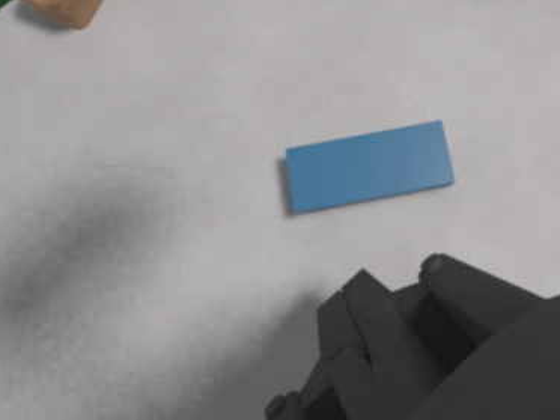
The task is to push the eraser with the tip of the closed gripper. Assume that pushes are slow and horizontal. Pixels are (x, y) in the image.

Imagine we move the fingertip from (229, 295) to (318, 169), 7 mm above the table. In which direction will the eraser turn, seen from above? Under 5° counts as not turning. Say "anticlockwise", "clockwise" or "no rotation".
clockwise
